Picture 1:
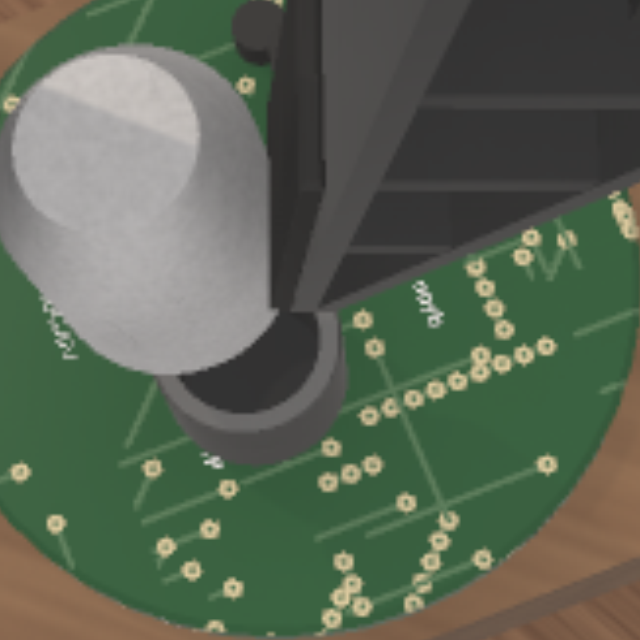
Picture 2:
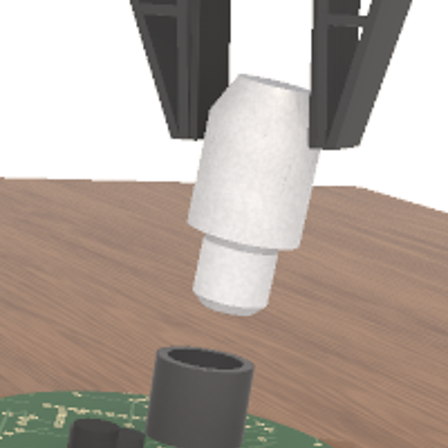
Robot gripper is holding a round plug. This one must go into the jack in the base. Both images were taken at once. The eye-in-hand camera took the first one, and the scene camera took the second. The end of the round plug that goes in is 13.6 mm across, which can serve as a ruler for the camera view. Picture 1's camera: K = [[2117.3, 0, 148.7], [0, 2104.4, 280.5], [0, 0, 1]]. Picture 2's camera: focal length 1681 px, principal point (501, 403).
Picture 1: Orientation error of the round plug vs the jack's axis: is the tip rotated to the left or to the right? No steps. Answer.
Right

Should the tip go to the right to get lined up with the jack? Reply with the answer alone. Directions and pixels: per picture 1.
Yes

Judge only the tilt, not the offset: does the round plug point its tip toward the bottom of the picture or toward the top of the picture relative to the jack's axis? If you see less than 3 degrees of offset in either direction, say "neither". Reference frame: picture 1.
neither

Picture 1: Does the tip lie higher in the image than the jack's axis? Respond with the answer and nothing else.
Yes
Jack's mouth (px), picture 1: (244, 339)
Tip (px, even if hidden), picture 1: (199, 298)
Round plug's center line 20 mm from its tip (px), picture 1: (159, 232)
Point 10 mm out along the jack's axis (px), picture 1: (235, 312)
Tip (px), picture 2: (227, 307)
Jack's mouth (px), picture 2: (205, 359)
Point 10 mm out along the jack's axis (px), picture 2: (213, 306)
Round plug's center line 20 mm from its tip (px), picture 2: (250, 200)
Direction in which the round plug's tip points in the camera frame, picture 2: [-0.24, 0.94, 0.24]
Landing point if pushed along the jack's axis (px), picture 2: (219, 363)
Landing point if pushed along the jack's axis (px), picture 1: (210, 328)

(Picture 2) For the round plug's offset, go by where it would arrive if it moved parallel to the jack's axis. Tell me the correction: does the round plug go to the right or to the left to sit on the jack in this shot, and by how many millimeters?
To the left, 3 millimeters

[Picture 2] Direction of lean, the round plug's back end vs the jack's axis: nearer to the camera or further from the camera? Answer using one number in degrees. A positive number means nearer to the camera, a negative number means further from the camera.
1.5
